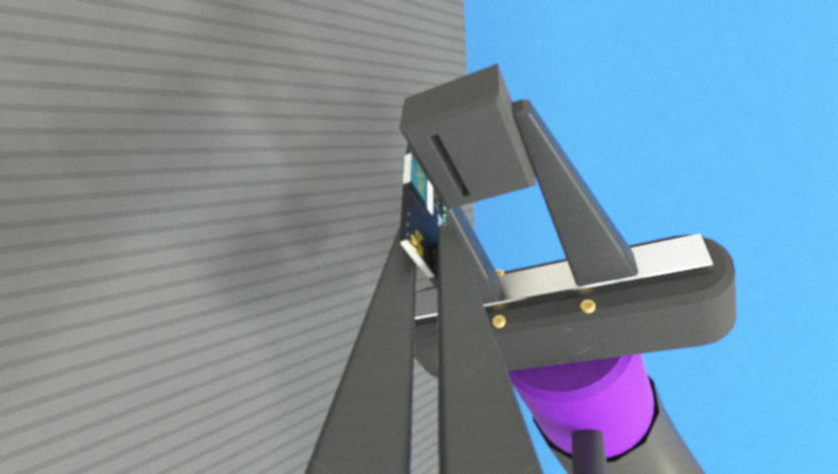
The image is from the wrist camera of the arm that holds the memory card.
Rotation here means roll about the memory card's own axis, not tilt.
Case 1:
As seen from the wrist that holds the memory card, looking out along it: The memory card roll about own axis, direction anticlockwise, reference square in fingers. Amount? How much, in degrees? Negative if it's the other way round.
26
